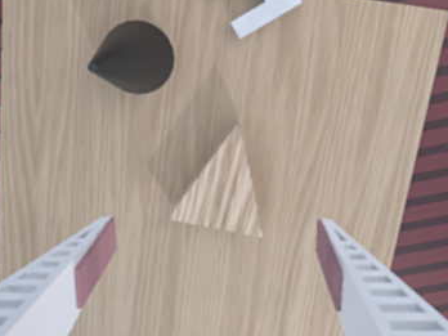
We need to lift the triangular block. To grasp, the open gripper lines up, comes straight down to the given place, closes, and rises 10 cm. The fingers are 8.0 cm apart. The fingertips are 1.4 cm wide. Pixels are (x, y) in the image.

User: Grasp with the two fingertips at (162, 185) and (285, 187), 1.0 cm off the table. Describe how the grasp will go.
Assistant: It's held firmly, and lifts cleanly.
